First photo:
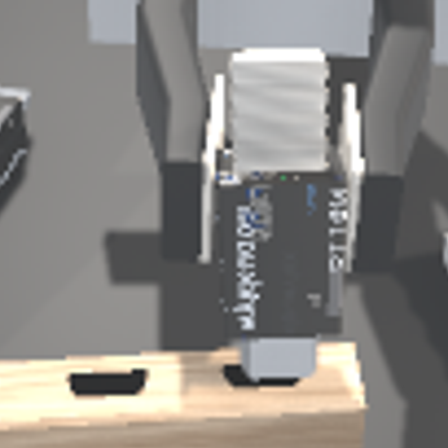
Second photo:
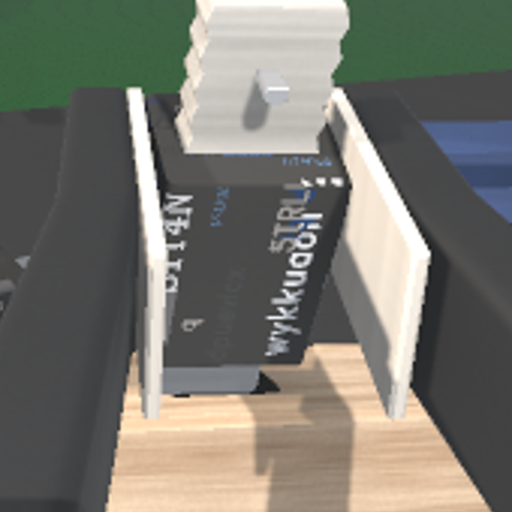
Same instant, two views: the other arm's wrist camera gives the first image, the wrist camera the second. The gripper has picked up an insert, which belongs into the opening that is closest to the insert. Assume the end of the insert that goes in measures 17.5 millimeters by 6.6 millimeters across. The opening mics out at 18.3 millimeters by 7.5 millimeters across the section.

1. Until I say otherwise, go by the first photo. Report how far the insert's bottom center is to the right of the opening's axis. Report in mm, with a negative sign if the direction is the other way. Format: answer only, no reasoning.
3.7
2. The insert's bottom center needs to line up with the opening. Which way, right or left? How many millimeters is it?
3.7 mm left
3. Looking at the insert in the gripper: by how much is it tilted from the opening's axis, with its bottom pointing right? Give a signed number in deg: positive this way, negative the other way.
2
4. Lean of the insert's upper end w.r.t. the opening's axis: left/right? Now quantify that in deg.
2° left
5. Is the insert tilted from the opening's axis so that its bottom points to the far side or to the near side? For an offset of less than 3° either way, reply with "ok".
Near side
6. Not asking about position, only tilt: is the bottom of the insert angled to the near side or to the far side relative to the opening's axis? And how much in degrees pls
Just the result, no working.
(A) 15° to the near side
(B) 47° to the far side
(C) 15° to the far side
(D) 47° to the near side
A
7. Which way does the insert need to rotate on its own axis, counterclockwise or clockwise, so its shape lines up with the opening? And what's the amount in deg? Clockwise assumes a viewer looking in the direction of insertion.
1° counterclockwise
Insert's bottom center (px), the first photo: x=280, y=370
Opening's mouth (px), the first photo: x=263, y=374
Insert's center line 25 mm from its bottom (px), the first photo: x=280, y=267
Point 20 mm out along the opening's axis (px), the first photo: x=264, y=308
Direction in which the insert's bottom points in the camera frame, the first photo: [0.03, 0.84, 0.55]
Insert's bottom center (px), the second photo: x=198, y=377
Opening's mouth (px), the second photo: x=220, y=381
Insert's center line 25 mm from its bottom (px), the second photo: x=221, y=261
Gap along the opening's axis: 1.0 mm
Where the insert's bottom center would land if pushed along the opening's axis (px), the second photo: x=197, y=382
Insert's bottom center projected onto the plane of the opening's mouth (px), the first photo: x=280, y=373
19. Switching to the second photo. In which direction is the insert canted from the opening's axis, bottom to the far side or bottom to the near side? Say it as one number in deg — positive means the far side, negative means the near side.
14
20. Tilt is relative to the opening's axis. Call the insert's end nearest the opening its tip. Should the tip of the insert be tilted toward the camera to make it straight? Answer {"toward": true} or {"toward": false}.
{"toward": true}
